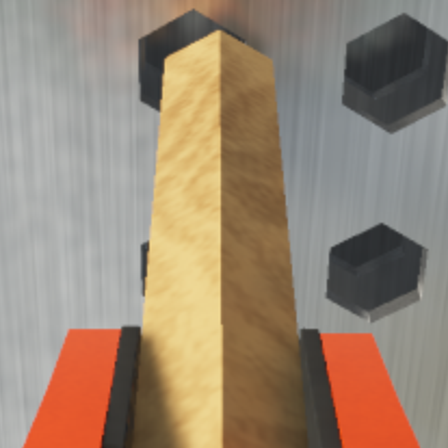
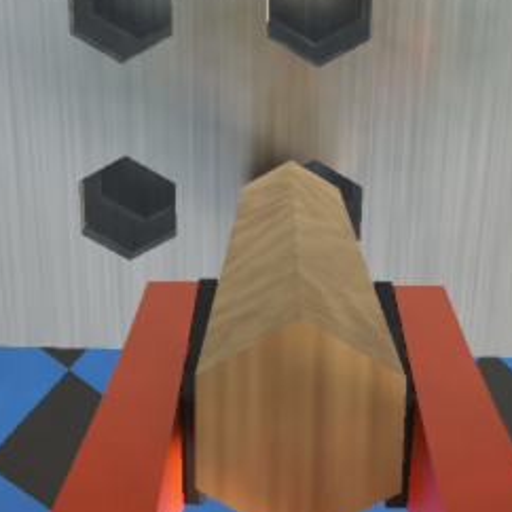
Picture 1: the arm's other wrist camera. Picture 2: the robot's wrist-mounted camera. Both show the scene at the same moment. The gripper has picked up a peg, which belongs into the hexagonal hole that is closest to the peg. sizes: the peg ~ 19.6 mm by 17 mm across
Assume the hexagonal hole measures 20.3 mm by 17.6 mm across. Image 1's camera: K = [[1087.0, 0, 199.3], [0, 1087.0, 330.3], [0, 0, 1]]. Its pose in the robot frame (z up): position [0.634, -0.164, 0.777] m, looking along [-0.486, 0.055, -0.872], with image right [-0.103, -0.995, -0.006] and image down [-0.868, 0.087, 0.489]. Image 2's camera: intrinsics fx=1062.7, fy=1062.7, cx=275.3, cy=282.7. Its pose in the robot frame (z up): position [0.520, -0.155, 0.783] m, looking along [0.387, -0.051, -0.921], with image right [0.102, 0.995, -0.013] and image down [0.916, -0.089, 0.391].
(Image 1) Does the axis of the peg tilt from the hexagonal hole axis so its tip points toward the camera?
yes
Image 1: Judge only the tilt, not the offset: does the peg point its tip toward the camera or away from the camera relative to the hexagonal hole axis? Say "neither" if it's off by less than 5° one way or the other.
toward
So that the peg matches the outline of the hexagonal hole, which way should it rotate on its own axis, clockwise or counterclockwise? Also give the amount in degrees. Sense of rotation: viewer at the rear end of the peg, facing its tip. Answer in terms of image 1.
0°
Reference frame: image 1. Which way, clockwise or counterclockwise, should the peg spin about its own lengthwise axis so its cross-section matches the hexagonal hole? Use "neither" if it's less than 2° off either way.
neither
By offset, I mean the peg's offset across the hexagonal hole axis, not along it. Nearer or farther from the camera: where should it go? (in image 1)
nearer
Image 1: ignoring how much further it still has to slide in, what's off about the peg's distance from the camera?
it's too far
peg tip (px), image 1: [218, 87]
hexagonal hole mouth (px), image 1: [192, 71]
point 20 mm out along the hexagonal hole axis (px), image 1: [190, 109]
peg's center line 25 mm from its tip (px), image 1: [218, 166]
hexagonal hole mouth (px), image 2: [313, 213]
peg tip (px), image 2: [290, 215]
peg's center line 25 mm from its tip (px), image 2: [291, 243]
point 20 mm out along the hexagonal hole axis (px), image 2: [315, 253]
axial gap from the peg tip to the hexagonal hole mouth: 4.9 mm
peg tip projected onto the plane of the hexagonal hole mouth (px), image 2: [290, 206]
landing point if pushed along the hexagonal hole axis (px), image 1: [217, 78]
